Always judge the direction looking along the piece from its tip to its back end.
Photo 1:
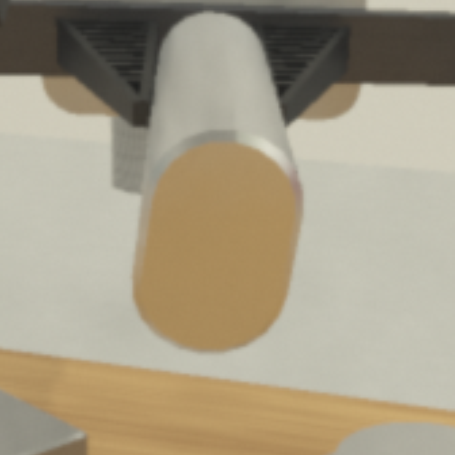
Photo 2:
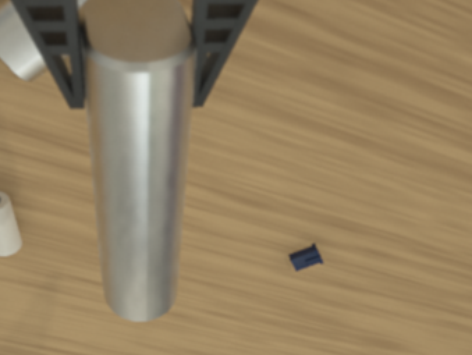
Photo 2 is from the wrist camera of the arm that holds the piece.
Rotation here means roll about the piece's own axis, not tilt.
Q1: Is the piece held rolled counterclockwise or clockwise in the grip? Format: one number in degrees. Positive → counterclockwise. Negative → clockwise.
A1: -7.6
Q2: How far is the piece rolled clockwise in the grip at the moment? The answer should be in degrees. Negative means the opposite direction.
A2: 7.6
